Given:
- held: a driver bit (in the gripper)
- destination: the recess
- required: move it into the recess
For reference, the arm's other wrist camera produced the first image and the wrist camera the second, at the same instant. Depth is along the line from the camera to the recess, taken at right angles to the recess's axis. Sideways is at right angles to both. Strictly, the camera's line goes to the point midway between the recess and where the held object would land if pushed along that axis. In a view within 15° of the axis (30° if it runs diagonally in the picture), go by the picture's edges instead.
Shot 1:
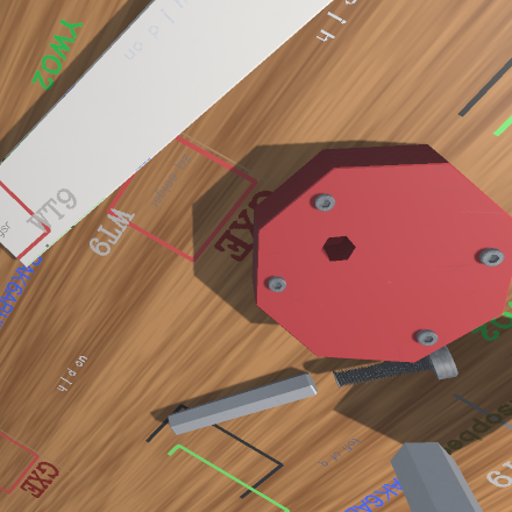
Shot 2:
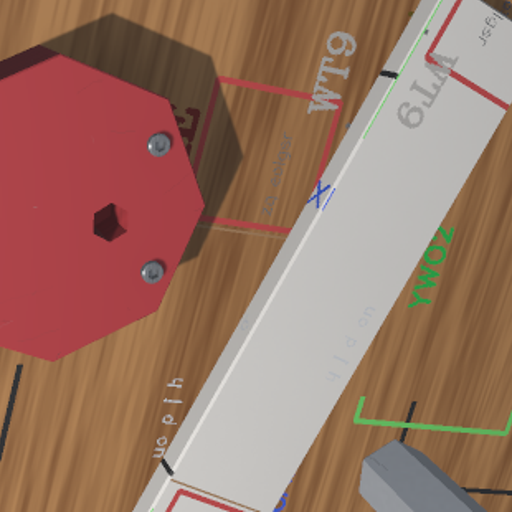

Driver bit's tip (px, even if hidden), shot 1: (420, 458)
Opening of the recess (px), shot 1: (338, 248)
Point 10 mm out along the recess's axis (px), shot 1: (345, 266)
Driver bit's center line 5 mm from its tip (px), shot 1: (433, 484)
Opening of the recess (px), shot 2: (110, 222)
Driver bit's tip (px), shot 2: (387, 469)
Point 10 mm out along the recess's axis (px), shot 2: (128, 239)
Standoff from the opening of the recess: 78.4 mm
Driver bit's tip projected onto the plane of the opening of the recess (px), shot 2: (128, 230)
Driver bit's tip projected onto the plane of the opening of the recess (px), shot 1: (327, 238)
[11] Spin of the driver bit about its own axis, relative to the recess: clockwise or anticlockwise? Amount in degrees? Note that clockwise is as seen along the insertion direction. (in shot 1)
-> Anticlockwise, 0.7°
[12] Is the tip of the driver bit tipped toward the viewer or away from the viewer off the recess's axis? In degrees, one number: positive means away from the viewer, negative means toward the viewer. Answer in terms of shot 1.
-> 0.3
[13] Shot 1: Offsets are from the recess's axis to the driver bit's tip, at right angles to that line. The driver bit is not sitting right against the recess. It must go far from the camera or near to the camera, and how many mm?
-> Far from the camera, by 4.1 mm.
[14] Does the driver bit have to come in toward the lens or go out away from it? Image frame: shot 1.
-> out
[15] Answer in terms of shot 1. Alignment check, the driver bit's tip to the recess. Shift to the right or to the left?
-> Right
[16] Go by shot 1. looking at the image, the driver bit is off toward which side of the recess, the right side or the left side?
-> the left side
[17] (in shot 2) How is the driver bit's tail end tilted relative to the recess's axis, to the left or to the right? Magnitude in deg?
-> Left, 1.4°
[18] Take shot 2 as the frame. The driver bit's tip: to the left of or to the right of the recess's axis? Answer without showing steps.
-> Right
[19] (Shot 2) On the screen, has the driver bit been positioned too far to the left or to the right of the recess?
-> It has been positioned too far to the right.
